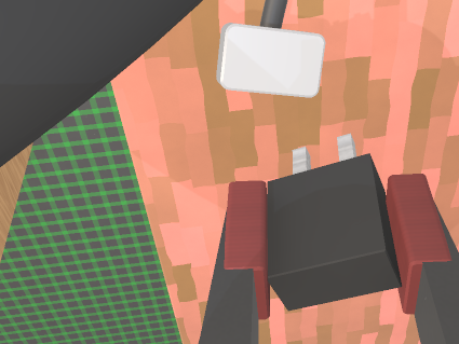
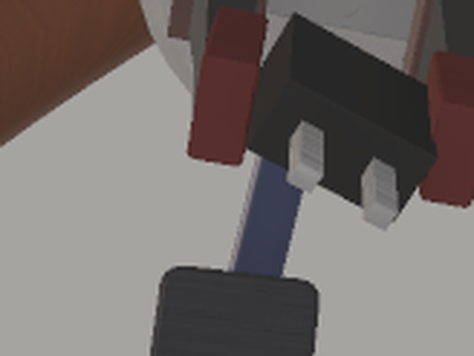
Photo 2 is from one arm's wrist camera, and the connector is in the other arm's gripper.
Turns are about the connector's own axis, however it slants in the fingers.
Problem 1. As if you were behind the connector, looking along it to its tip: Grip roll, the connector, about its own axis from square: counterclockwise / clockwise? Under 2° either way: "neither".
Counterclockwise
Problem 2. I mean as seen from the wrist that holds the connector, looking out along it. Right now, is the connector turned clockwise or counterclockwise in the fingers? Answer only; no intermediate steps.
Counterclockwise
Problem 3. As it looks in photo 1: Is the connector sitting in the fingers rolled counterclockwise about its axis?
Yes
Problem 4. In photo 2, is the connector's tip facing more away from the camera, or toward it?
Toward
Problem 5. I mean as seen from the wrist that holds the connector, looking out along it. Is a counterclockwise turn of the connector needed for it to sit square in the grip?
No
